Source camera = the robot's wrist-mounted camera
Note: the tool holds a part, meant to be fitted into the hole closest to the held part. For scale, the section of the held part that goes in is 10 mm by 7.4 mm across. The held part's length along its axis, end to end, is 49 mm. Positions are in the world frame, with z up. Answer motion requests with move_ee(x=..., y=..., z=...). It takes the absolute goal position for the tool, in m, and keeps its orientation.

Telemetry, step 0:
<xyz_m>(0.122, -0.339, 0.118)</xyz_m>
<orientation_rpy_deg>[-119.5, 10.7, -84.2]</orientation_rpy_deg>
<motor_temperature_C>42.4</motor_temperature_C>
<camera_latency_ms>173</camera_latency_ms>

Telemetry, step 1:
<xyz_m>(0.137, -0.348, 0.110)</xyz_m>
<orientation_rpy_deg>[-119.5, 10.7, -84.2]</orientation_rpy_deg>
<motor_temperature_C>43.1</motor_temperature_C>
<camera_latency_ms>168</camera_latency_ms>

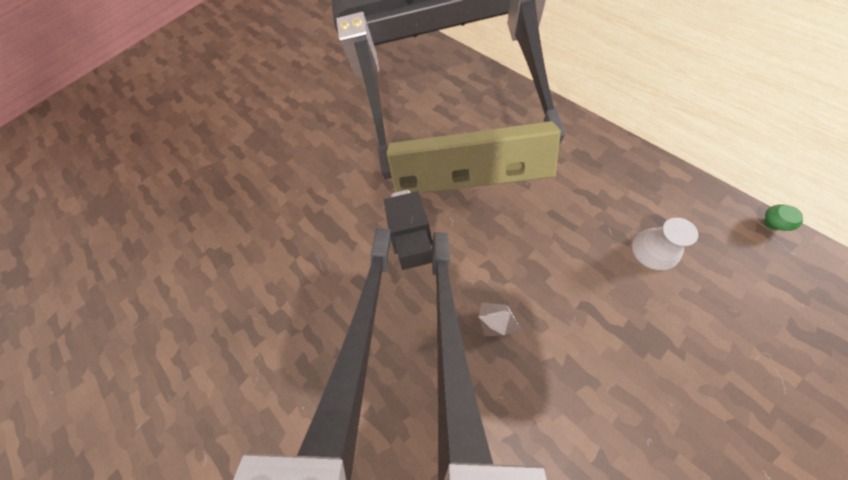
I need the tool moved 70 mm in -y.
move_ee(x=0.137, y=-0.418, z=0.110)

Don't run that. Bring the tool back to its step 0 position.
move_ee(x=0.122, y=-0.339, z=0.118)

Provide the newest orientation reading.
[-119.5, 10.7, -84.2]
